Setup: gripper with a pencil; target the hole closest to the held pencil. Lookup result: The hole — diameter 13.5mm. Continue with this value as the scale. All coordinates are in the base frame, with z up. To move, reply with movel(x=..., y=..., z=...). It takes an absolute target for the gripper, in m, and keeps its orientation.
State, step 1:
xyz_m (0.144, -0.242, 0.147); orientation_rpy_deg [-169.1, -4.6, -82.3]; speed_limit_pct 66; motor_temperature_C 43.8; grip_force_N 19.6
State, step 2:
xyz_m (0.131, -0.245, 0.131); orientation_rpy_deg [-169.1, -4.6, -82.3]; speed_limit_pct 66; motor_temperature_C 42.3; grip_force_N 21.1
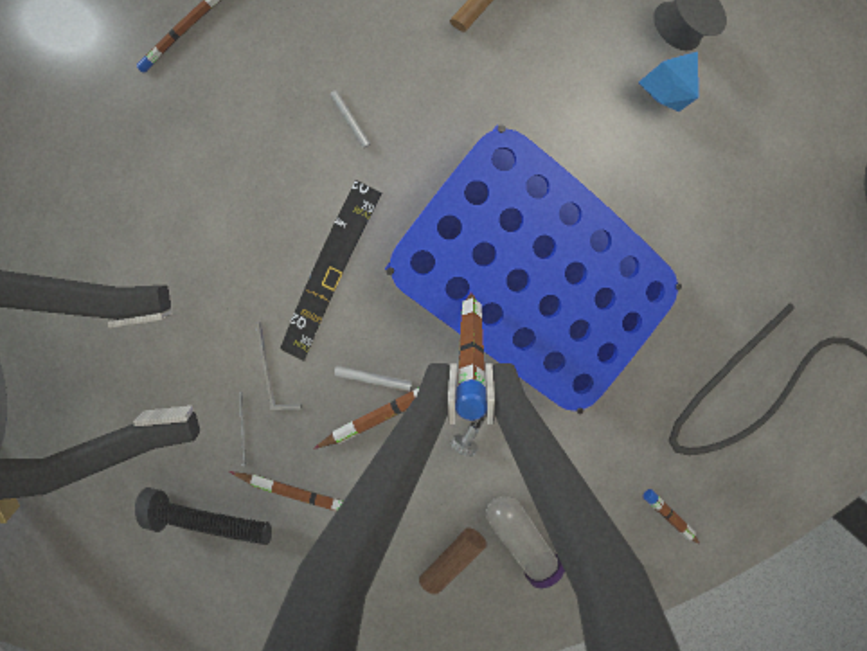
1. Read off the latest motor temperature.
42.3 C

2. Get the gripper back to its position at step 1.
movel(x=0.144, y=-0.242, z=0.147)
